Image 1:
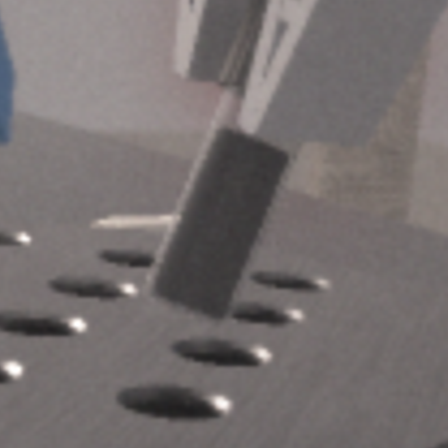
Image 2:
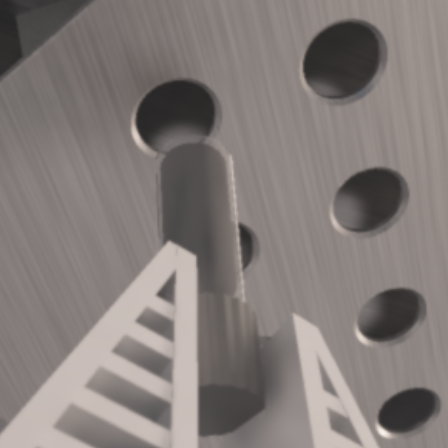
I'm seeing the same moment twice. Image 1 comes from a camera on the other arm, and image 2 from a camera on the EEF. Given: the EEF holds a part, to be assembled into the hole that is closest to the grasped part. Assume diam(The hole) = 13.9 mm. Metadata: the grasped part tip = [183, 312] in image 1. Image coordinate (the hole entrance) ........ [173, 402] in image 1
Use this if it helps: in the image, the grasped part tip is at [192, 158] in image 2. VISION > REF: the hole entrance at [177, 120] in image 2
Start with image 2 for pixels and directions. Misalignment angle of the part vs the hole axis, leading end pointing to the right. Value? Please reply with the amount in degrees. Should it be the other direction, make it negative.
15
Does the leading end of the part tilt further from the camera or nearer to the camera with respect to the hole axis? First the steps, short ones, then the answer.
Leading end at [192, 158]
30 mm back along its center line: [202, 319]
If it were straight, that would be at [238, 266]
The difference has a component of 44.1 px further from the camera
At about 5.61 px/mm, that's 44.1 / 5.61 = 7.9 mm
Its back end leans asin(7.9 / 30) = 15° that way, so its leading end points nearer to the camera
=> nearer
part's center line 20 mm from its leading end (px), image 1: [240, 174]
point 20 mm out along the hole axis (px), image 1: [188, 256]
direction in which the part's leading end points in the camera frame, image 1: [-0.38, 0.92, -0.10]
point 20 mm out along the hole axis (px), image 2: [202, 180]
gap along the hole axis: 12.3 mm
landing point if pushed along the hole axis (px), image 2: [177, 123]
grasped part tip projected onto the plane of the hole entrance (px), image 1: [174, 401]
